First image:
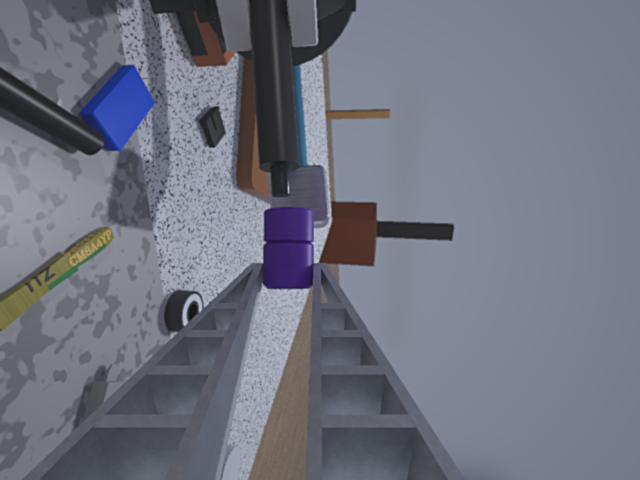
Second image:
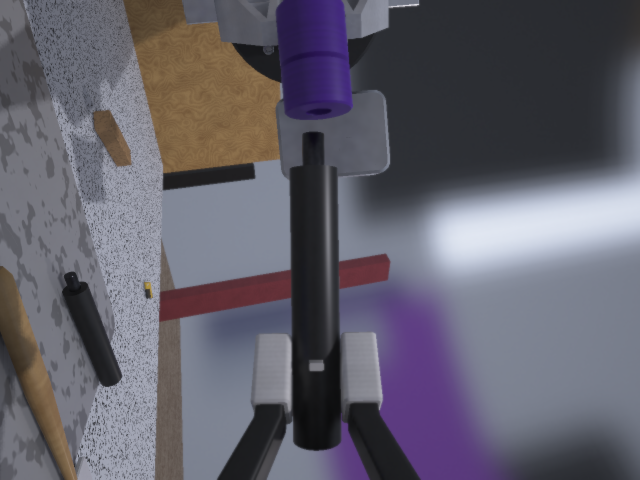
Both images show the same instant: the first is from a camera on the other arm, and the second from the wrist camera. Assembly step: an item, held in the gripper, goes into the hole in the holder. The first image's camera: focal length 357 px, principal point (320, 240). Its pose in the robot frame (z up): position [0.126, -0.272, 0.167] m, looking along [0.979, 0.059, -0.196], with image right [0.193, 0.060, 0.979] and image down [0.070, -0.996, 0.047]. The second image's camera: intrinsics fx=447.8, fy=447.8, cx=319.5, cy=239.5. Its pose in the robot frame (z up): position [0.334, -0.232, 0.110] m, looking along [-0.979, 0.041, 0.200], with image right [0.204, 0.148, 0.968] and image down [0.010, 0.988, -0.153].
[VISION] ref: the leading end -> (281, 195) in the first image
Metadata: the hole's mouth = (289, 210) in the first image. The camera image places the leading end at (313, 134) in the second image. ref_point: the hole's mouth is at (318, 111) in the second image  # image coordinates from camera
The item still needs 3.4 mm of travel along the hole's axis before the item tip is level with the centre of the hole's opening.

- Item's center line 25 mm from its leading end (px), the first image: (275, 114)
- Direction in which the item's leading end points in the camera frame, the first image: [0.08, 0.99, -0.10]
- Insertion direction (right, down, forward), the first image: [0.00, 1.00, -0.07]
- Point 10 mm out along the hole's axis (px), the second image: (322, 155)
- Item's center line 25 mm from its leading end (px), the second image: (314, 236)
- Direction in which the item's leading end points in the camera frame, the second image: [-0.01, -1.00, 0.00]
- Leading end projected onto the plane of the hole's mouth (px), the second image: (311, 120)
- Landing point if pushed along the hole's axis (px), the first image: (281, 207)
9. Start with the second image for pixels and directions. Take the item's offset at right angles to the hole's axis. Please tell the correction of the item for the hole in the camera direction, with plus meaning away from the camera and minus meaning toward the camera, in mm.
-7 mm
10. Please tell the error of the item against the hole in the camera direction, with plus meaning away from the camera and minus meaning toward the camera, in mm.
+7 mm
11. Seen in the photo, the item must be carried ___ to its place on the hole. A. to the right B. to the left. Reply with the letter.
A
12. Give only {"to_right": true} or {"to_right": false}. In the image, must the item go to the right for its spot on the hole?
{"to_right": true}
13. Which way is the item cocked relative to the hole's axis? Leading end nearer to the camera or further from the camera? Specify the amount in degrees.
2° further
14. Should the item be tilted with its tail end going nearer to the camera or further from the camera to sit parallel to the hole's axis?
Further
